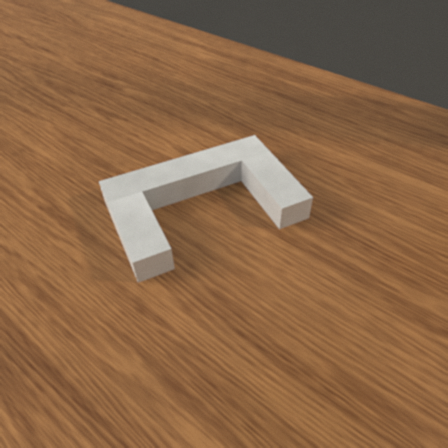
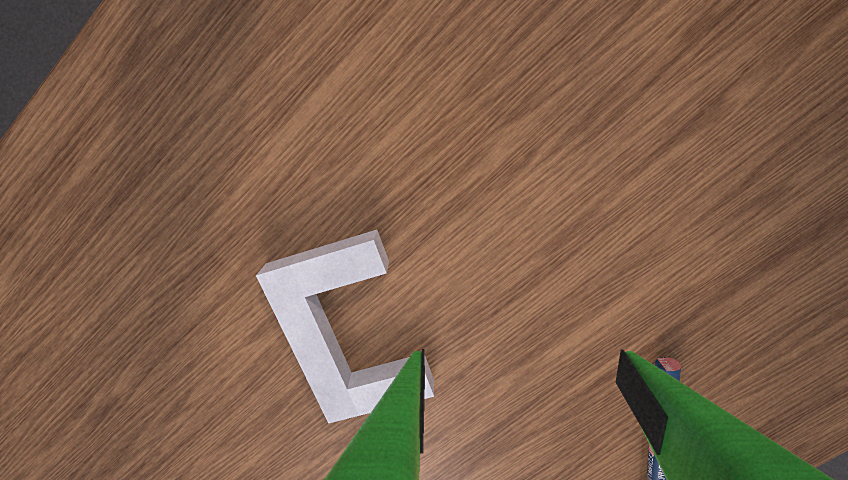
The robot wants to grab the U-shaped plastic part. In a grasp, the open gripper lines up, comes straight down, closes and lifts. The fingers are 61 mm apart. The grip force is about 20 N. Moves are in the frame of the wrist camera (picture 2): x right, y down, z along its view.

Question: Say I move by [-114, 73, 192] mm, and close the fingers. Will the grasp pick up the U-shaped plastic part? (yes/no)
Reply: no

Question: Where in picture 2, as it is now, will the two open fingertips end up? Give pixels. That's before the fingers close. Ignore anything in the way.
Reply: [266, 396] and [350, 396]

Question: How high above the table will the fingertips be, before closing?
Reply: 6 mm

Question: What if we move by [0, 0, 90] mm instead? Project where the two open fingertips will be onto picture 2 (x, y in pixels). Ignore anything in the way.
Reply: [424, 318] and [544, 318]

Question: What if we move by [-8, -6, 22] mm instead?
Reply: [403, 334] and [571, 334]

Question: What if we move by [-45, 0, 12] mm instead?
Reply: [293, 356] and [471, 356]

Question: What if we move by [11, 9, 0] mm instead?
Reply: [460, 395] and [654, 395]
